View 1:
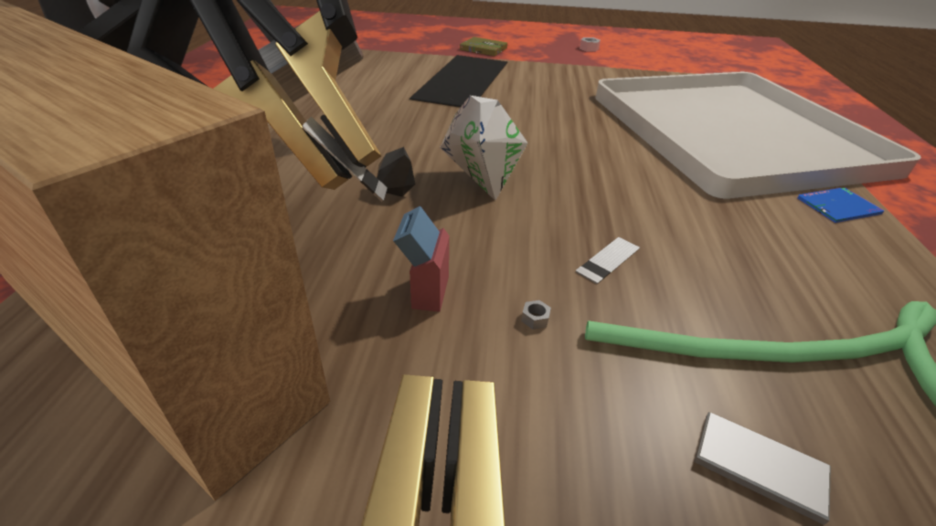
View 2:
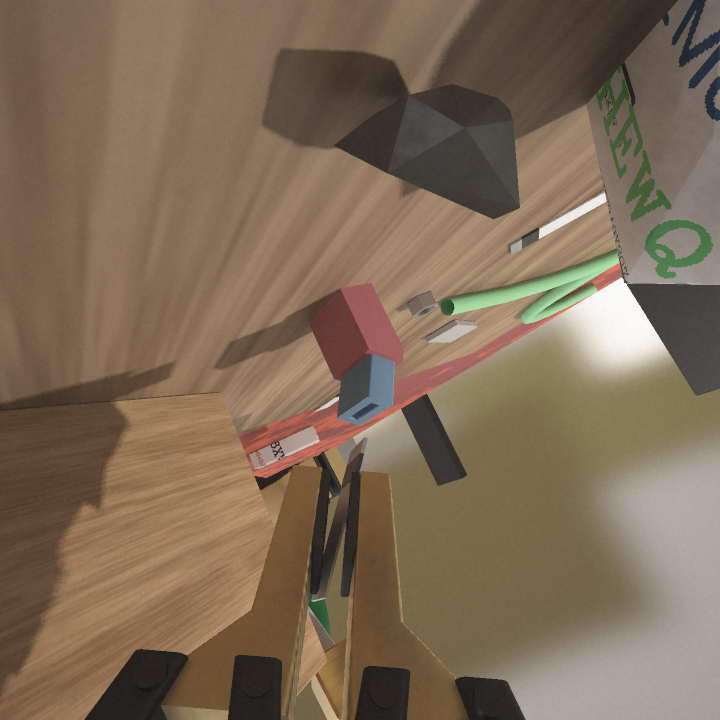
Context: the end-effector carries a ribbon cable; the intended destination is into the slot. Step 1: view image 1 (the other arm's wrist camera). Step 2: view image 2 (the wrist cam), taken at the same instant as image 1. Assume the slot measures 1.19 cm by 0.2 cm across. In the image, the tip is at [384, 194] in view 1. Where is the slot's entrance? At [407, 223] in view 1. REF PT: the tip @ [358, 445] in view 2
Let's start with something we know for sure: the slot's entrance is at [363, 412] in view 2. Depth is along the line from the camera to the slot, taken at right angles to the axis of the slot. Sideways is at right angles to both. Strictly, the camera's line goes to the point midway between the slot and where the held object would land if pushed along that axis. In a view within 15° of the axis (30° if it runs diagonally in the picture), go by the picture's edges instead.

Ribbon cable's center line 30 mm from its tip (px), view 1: [318, 132]
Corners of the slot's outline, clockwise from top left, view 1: [408, 215], [412, 213], [405, 231], [401, 233]
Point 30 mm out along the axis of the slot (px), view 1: [353, 154]
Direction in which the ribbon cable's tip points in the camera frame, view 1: [0.66, 0.63, 0.41]
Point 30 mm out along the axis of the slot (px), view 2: [353, 529]
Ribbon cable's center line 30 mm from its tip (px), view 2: [325, 574]
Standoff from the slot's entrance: 11 mm
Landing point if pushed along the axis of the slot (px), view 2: [362, 402]
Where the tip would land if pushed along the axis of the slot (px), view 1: [403, 218]
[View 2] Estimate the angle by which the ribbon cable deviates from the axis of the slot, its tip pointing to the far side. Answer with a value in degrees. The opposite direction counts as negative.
4
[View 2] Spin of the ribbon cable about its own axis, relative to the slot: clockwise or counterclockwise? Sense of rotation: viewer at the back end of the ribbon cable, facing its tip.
Counterclockwise
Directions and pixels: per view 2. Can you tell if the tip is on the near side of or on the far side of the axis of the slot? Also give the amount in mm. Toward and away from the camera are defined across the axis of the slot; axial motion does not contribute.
Near side, 6 mm
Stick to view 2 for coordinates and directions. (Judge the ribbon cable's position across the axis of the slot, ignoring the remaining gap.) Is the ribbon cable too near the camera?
Yes
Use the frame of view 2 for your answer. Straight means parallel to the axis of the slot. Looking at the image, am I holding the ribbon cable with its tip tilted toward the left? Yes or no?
No
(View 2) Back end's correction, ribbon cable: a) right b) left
a
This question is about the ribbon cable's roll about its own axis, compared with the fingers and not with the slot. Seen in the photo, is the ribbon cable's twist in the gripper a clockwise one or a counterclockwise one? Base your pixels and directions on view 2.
It's a clockwise twist.
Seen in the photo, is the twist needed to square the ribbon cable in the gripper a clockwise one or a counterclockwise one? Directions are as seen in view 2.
It's a counterclockwise twist.
